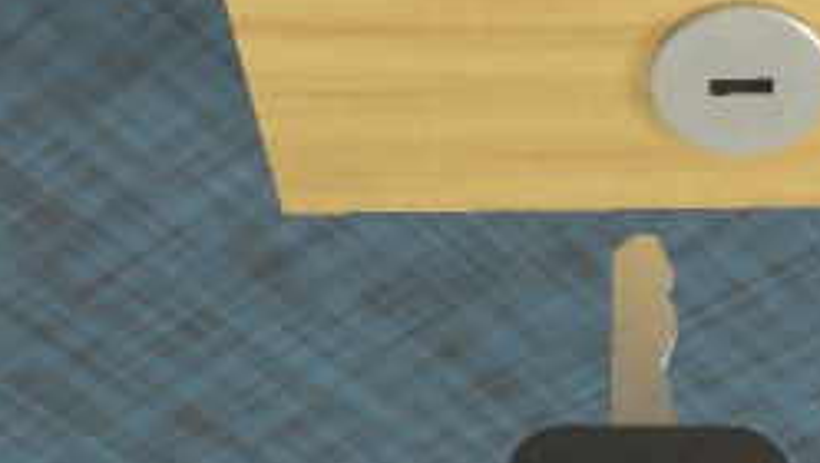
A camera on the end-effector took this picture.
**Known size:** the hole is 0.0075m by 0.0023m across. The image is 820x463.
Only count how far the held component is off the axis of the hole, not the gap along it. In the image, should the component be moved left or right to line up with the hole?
Right
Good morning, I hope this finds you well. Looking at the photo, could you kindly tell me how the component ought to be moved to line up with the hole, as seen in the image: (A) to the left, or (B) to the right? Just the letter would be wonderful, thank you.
B
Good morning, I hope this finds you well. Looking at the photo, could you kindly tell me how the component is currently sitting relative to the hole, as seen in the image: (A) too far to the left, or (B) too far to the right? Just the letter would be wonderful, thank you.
A
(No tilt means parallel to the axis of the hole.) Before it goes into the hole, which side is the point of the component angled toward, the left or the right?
It's angled toward the left.
